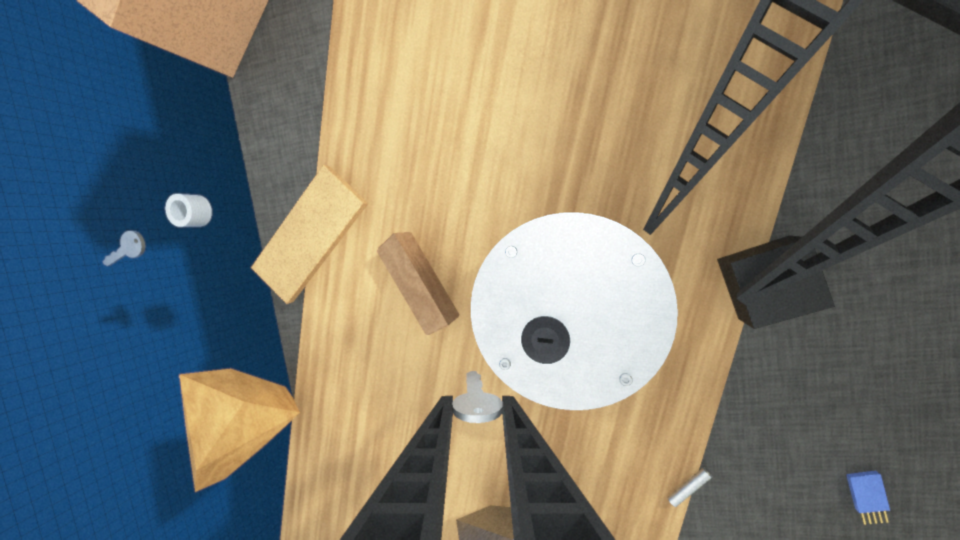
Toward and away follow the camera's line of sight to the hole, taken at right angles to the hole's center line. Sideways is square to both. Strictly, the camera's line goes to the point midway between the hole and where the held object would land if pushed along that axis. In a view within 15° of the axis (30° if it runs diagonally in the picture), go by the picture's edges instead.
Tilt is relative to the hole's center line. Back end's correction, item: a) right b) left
b
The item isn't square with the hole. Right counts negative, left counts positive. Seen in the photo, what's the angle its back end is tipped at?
-16°
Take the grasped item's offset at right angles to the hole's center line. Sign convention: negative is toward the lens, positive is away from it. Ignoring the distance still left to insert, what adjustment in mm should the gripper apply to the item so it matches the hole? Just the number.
-28.9
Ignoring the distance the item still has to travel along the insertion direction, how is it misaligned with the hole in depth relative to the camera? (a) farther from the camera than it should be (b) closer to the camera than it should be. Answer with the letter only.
a
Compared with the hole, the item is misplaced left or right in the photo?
Left
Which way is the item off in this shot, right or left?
It's off to the left.
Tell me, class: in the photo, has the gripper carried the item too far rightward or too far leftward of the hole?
It has carried it too far leftward.
